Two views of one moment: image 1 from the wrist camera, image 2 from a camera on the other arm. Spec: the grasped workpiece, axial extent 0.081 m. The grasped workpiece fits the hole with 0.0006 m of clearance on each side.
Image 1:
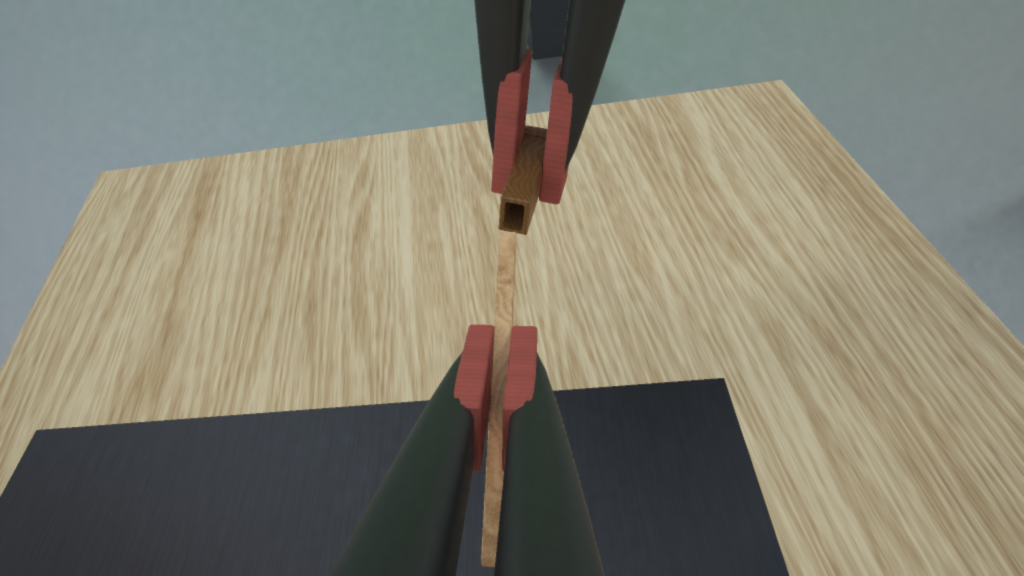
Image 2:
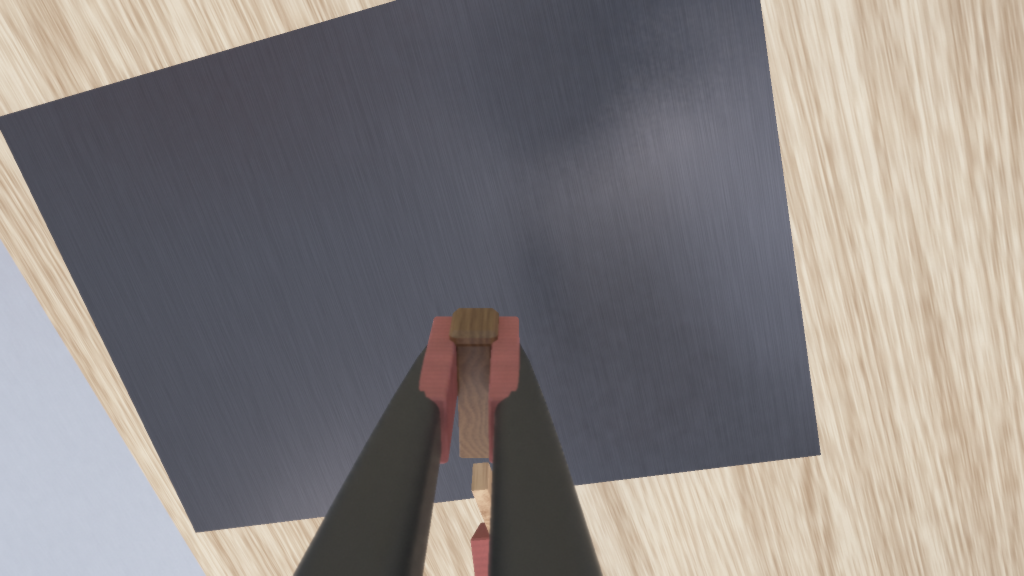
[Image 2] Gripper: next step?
Tilt the grasped workpiece's tail end 12 deg to the left and 19 deg toward the viewer, pivoting on its tip. Twist it 3 deg clockwise, as seen from its tail end. Move the grasped workpiece 0.6 mm to the left. Then push it straight in.
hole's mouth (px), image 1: (513, 216)
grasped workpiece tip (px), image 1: (508, 239)
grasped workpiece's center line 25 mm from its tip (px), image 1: (503, 326)
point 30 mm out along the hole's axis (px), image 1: (488, 291)
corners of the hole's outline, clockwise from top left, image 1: (505, 201), (524, 205), (522, 231), (503, 227)
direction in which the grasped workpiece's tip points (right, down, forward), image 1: [0.04, -0.90, 0.43]
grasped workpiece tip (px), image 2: (480, 476)
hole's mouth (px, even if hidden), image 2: (477, 444)
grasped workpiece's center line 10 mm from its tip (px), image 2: (488, 496)
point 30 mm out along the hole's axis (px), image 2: (479, 537)
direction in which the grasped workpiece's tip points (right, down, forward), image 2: [-0.18, -0.72, -0.66]
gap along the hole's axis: 9.7 mm
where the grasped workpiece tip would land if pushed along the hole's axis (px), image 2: (479, 444)
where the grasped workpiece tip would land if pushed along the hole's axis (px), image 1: (515, 216)
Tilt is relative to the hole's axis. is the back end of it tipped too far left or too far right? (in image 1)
right
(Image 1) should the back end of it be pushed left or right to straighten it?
left
